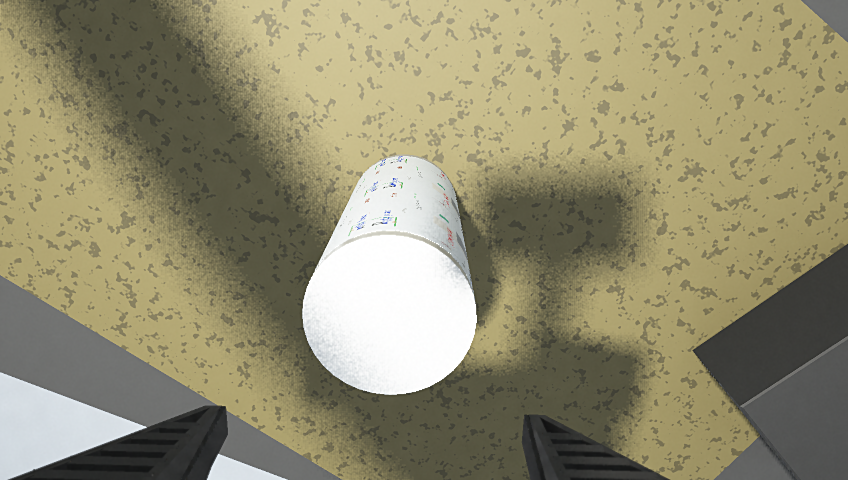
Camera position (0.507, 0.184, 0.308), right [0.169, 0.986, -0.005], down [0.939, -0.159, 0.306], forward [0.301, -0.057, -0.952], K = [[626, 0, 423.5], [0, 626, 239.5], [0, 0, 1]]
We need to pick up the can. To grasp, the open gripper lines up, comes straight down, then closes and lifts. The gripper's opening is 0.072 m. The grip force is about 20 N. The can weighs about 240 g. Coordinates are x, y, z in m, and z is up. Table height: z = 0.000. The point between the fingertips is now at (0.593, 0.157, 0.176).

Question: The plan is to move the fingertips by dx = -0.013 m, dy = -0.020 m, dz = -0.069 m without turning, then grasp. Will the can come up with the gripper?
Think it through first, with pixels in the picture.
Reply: Open fingertips: (221, 279) and (430, 285)
Their height above the table: 0.107 m
Way in: a finger hits the can at (433, 307).
Answer: No
